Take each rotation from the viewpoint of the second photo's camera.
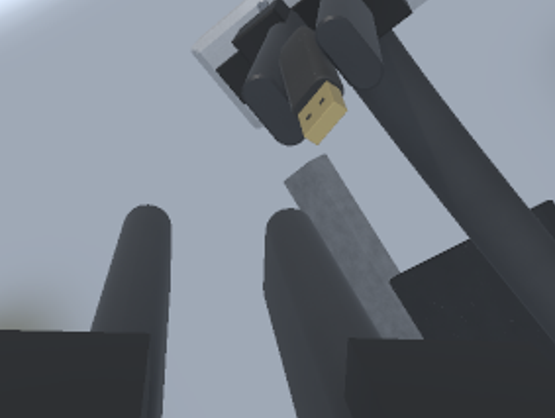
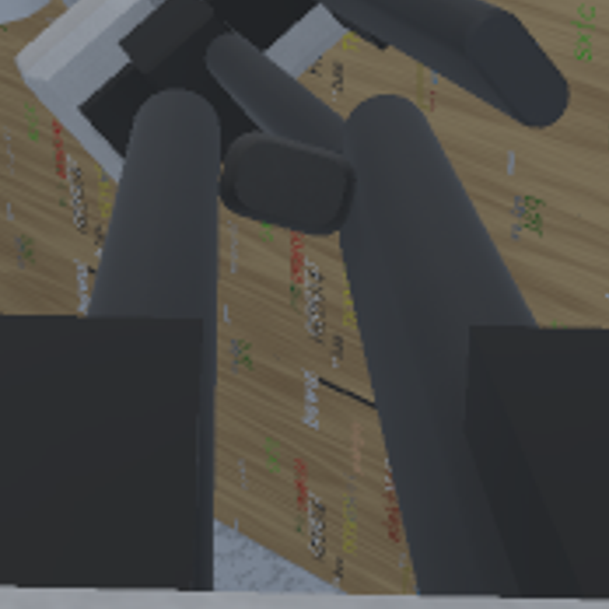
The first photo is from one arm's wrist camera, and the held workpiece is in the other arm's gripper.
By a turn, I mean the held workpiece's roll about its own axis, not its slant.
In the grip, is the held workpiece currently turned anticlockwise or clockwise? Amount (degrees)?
14 deg clockwise

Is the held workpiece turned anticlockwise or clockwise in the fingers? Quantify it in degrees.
14 deg clockwise

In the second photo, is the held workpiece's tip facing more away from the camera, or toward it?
away
